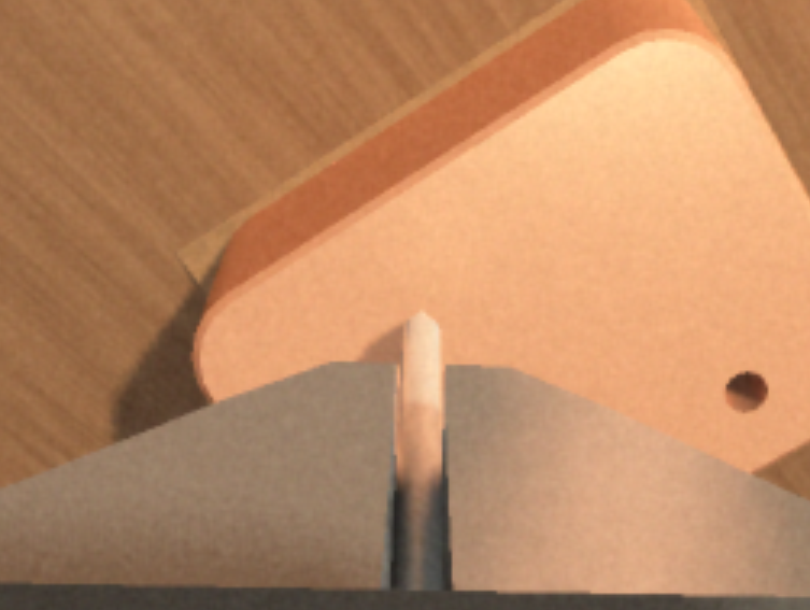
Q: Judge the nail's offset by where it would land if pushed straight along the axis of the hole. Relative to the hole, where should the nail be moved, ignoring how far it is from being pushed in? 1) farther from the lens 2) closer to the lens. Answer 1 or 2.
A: 1

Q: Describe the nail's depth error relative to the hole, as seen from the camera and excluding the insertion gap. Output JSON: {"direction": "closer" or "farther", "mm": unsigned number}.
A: {"direction": "closer", "mm": 15.0}

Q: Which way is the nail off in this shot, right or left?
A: It's off to the left.

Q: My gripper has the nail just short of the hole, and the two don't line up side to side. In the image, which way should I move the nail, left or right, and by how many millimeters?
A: Right, 26.2 mm
